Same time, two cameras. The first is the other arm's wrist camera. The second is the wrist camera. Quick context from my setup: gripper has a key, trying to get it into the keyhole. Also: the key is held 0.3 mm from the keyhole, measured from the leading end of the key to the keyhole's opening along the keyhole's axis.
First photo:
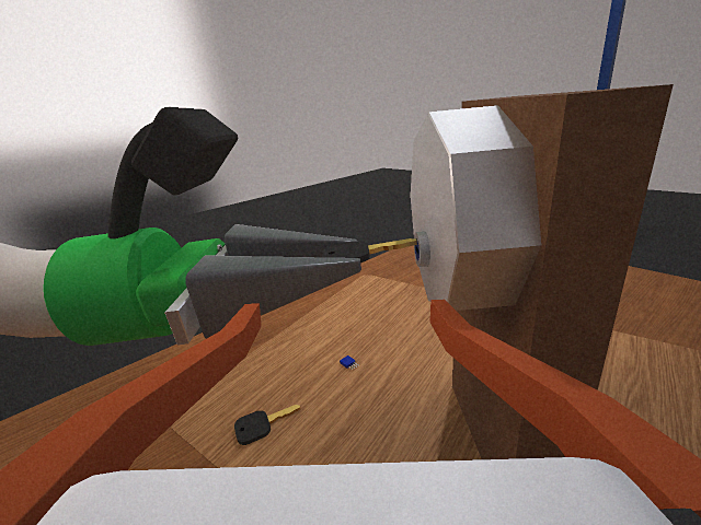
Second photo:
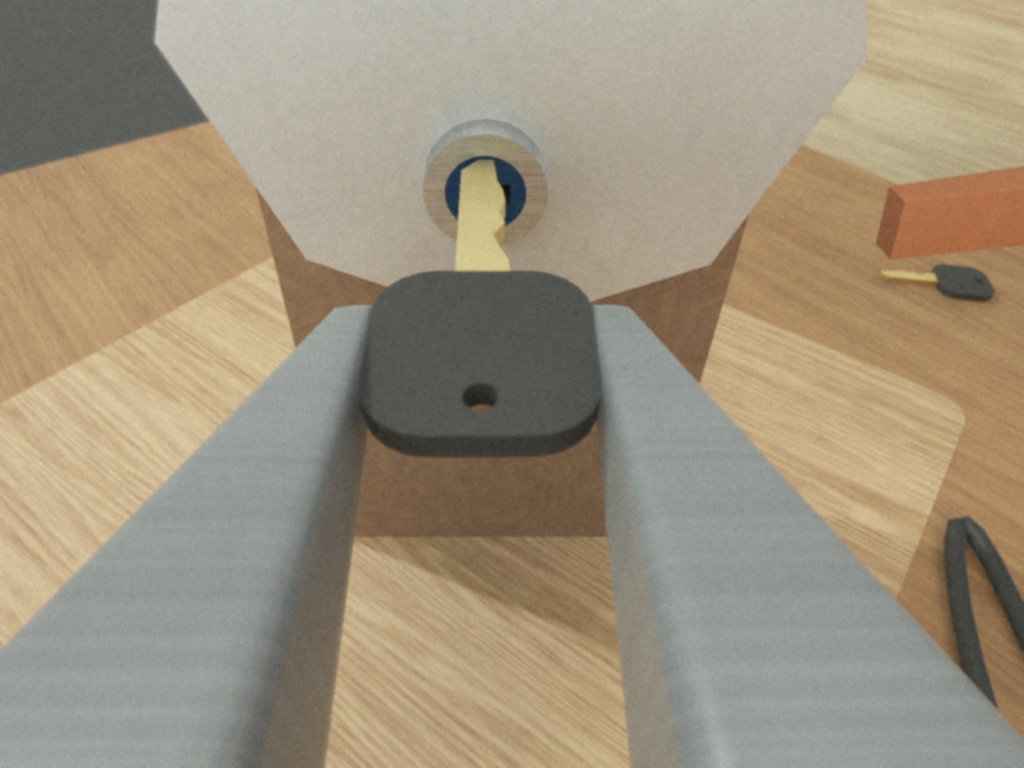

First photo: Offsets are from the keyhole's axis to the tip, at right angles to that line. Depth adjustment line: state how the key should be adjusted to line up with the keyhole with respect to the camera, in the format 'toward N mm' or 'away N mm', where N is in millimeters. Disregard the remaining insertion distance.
away 1.8 mm
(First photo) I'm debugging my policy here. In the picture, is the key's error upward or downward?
Upward
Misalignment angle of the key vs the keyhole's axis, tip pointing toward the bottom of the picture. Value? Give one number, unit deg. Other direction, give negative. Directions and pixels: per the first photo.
-4
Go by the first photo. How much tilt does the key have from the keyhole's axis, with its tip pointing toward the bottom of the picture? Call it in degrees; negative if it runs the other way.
-4
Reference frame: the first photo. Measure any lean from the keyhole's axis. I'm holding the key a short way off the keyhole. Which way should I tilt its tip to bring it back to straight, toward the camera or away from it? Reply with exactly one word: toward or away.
away
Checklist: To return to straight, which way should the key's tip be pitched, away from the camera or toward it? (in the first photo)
The tip should be pitched 2° away from the camera.
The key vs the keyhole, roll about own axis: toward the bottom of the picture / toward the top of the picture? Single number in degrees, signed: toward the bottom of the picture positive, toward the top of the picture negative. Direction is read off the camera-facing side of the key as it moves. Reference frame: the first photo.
-1
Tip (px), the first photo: (416, 242)
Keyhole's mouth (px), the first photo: (417, 249)
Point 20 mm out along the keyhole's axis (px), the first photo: (382, 252)
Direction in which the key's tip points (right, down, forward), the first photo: [0.99, -0.16, -0.04]
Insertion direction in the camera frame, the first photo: [1.00, -0.09, -0.01]
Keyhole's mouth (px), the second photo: (485, 194)
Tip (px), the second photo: (486, 167)
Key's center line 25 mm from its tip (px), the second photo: (483, 268)
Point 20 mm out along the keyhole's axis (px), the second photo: (484, 264)
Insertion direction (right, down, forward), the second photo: [-0.02, -0.69, 0.72]
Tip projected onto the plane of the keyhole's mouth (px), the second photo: (486, 167)
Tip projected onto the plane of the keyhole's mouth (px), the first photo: (416, 241)
